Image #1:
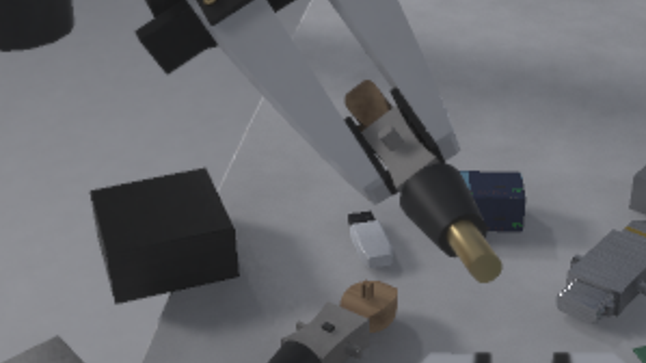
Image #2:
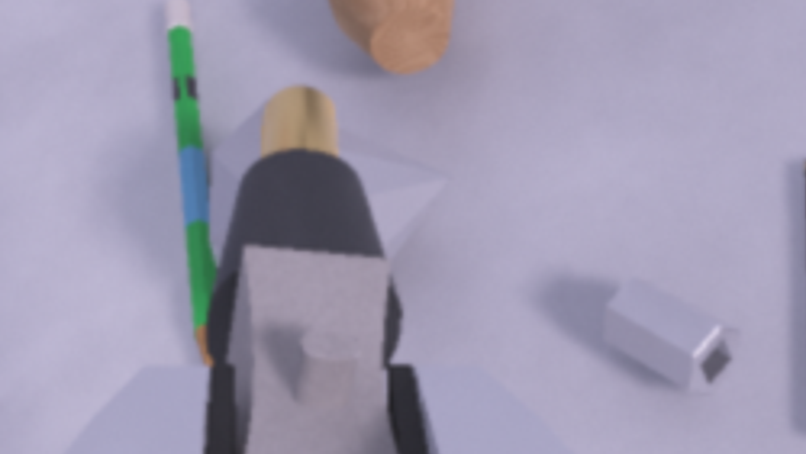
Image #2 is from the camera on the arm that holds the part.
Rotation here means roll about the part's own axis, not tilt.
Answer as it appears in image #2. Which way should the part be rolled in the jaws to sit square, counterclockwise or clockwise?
counterclockwise
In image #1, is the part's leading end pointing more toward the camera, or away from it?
toward
